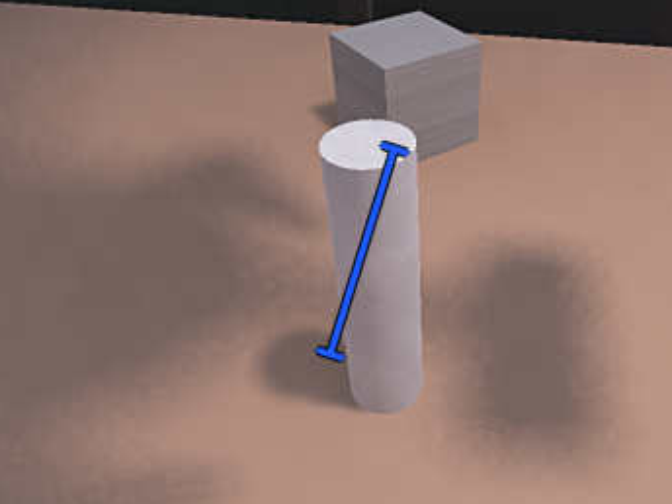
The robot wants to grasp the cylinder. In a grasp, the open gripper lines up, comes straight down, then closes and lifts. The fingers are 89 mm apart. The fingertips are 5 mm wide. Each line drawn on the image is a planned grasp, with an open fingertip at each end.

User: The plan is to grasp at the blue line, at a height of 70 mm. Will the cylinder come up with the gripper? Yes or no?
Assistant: Yes
